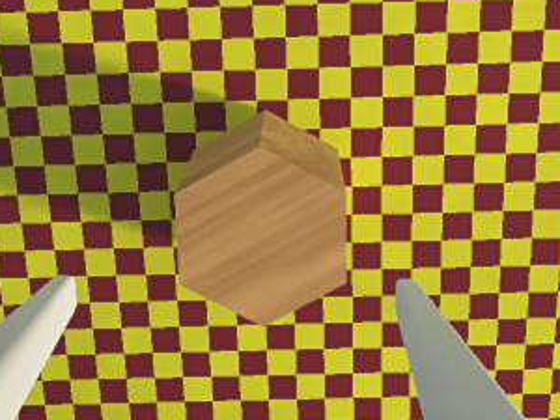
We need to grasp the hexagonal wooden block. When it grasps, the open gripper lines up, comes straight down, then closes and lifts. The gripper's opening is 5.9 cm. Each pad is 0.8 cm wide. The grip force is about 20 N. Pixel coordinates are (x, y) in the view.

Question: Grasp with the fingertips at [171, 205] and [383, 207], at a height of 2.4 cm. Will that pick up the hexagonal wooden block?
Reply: Yes
